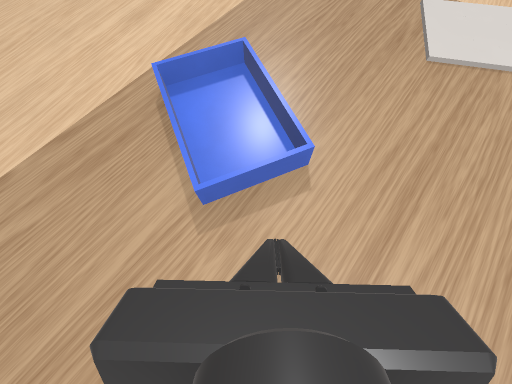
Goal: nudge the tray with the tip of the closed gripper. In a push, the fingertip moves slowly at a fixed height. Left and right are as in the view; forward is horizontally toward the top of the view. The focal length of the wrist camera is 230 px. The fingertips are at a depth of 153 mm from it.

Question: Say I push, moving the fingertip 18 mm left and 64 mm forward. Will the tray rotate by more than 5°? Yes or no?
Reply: No

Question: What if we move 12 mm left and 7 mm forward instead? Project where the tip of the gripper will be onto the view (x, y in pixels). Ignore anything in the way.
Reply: [257, 231]
